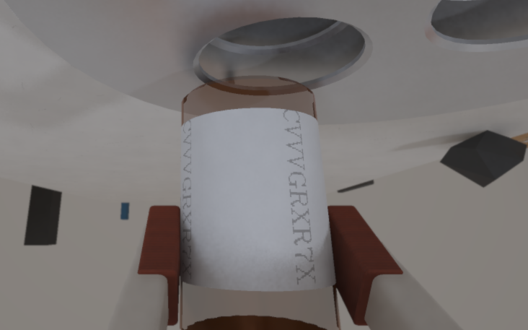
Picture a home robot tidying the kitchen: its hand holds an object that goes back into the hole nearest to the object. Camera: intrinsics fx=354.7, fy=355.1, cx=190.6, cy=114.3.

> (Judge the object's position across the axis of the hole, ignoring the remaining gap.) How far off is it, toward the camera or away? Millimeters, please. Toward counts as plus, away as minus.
-11.1 mm
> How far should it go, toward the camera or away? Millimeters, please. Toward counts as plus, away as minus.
+11.1 mm
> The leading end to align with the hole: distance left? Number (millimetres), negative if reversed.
-12.5
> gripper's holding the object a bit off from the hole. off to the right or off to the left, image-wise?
to the left
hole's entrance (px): (278, 65)
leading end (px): (246, 99)
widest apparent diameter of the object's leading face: 121 px
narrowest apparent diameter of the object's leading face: 41 px
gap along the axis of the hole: 8.2 mm
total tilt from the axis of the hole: 0°
